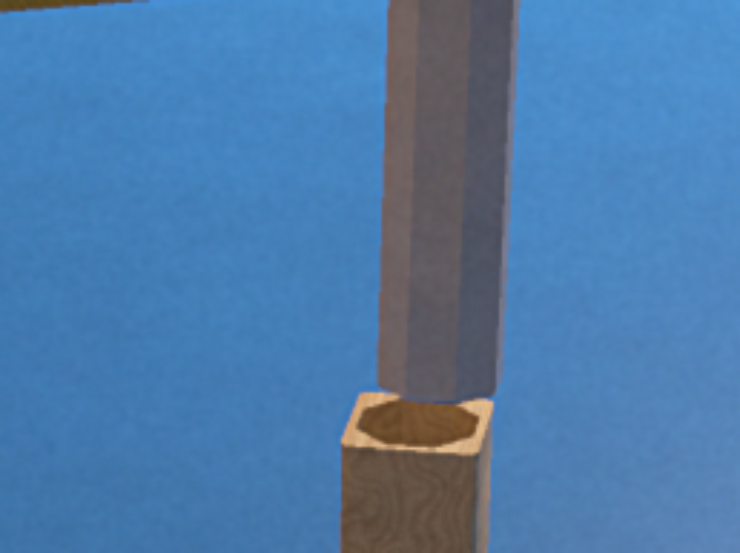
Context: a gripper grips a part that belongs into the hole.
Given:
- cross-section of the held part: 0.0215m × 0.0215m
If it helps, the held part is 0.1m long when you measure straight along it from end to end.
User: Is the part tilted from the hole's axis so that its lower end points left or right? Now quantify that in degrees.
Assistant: left, 1°
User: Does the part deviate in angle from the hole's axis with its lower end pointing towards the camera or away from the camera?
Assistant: towards
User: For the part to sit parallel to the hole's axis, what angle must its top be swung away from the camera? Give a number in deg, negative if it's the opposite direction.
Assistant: -5
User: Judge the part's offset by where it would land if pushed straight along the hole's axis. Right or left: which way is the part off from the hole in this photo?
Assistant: It's off to the right.
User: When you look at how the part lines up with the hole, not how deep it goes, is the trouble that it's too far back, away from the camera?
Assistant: No
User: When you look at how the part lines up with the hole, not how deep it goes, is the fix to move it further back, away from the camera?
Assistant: Yes
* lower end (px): (439, 385)
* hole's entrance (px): (418, 422)
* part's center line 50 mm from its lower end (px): (450, 111)
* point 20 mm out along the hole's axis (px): (420, 321)
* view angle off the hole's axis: 67°
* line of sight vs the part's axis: 72°
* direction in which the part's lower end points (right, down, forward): [-0.01, 0.91, 0.42]
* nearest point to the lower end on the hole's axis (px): (419, 355)
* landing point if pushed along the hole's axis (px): (437, 453)
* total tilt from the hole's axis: 5°
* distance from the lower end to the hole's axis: 14.7 mm
